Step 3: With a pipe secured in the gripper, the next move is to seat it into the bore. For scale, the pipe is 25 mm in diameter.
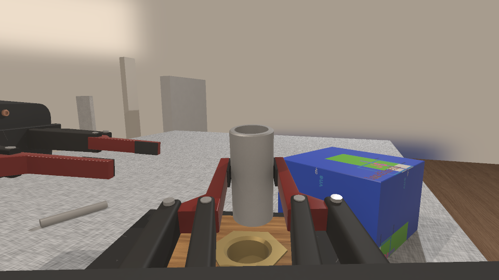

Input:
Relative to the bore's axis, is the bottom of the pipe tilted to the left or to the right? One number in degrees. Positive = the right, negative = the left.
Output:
1
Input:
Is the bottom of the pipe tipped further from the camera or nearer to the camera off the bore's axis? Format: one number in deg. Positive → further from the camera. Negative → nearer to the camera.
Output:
8
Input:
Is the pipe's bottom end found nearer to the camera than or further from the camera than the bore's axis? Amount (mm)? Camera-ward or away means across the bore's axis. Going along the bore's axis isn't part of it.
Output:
nearer, 1.7 mm
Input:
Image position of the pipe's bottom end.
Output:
(252,214)
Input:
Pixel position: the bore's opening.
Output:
(247,248)
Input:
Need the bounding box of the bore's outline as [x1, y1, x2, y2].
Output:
[226, 237, 268, 261]
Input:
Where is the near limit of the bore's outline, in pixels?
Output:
(247,261)
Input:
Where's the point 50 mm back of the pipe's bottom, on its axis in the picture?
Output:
(251,138)
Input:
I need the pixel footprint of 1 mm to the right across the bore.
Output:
1.5
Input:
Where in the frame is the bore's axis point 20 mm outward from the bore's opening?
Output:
(247,219)
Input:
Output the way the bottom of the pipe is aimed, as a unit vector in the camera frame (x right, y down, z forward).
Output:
[0.02, 0.95, 0.30]
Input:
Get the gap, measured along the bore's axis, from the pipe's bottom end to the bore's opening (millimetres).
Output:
24.1 mm
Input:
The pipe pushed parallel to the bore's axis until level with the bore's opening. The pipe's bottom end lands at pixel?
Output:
(253,249)
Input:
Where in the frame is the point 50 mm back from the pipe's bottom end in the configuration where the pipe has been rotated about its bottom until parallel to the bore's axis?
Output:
(252,135)
